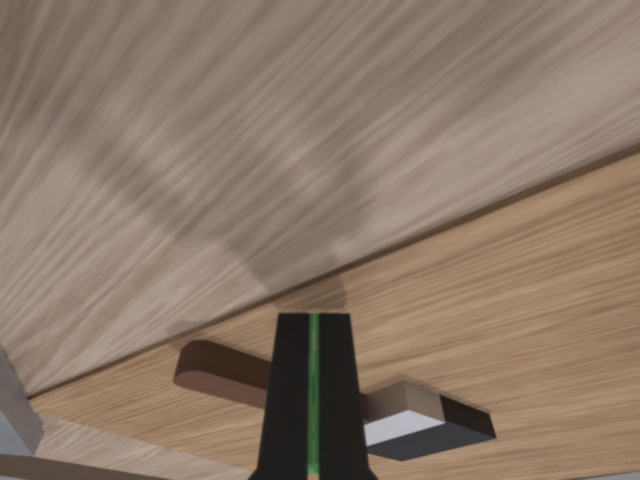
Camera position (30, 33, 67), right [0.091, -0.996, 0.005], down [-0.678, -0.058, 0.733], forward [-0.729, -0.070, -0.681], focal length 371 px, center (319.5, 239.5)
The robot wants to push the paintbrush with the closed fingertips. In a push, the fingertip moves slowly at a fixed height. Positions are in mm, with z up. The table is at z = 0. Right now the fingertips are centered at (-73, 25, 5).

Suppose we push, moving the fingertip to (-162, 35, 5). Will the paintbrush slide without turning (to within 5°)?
No.
